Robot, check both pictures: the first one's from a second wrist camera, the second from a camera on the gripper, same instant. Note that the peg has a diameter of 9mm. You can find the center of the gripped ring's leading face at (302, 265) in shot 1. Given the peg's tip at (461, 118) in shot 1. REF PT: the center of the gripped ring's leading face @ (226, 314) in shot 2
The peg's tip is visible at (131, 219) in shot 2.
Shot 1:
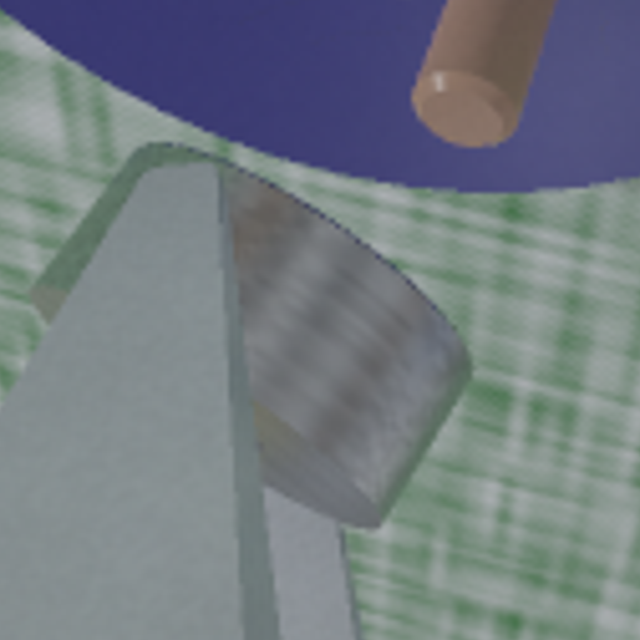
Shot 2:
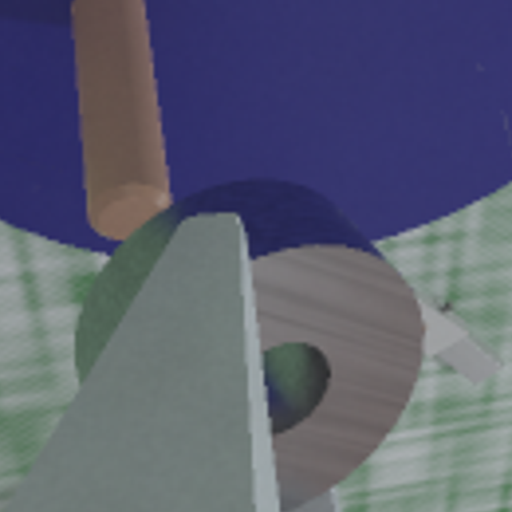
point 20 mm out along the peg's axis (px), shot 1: (392, 319)
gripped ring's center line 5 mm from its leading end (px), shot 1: (265, 319)
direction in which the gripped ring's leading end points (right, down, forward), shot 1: [0.51, -0.75, 0.42]
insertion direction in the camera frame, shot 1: [0.24, -0.70, 0.67]
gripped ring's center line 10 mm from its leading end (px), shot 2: (266, 370)
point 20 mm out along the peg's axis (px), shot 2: (147, 369)
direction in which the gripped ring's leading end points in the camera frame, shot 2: [-0.51, -0.41, 0.75]
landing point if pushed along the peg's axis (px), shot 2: (207, 197)
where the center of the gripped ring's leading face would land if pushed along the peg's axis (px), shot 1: (363, 109)
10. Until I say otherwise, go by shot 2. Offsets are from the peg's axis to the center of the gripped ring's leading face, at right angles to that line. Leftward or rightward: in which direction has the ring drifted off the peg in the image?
Rightward
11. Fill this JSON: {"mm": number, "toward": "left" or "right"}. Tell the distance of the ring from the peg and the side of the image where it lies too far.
{"mm": 8, "toward": "right"}
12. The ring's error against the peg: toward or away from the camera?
Toward
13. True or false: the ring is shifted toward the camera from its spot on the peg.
True
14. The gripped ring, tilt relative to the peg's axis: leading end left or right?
left
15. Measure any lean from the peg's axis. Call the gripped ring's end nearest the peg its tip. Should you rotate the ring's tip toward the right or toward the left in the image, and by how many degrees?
Toward the right, 16°
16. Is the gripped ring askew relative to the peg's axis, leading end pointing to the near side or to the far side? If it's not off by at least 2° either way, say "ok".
far side
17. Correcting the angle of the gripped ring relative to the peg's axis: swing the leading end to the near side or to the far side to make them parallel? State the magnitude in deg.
14° to the near side
